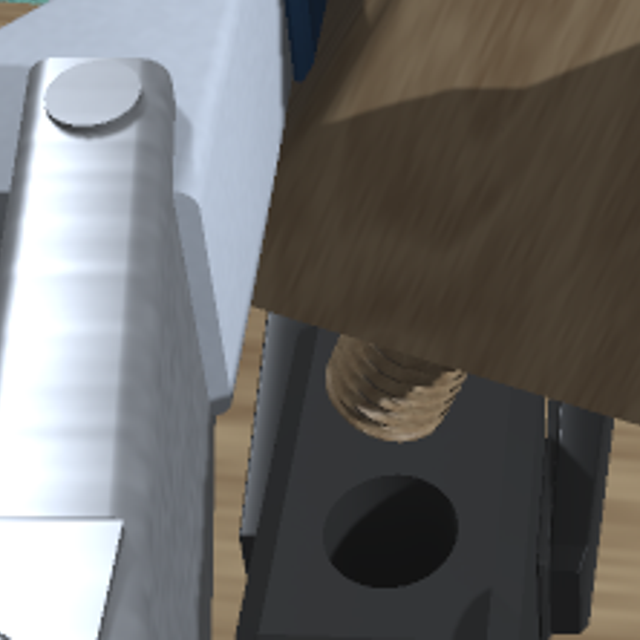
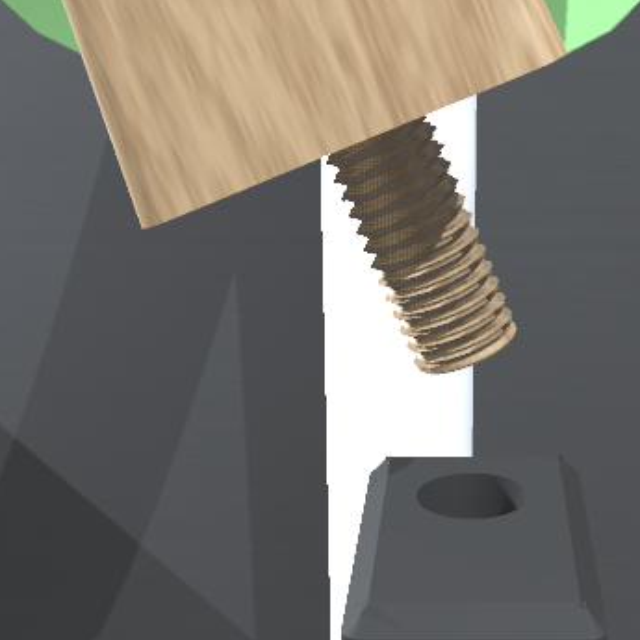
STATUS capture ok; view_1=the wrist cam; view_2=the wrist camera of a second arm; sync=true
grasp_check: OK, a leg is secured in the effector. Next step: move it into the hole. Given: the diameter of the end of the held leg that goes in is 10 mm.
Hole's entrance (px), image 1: (390, 530)
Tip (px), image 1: (385, 390)
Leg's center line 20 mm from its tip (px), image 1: (475, 213)
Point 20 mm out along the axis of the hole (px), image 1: (374, 360)
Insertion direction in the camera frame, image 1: [0.00, 0.81, 0.59]
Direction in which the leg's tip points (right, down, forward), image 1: [-0.37, 0.76, 0.54]
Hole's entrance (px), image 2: (472, 495)
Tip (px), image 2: (467, 349)
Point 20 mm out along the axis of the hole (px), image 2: (471, 292)
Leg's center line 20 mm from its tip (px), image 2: (379, 140)
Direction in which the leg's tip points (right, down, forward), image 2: [0.37, 0.84, 0.40]
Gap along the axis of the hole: 15.1 mm
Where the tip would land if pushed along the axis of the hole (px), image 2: (468, 500)
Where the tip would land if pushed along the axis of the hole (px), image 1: (397, 516)

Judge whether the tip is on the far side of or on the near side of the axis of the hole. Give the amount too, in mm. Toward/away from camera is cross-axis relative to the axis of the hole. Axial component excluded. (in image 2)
Near side, 1.3 mm

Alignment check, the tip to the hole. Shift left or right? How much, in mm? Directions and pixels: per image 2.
Right, 0.4 mm

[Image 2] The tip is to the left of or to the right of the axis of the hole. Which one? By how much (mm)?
Left, 0.4 mm

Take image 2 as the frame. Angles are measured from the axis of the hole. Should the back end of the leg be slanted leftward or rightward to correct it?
It should be slanted rightward.

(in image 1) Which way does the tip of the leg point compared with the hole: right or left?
Left

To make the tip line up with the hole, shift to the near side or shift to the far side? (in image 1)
Near side
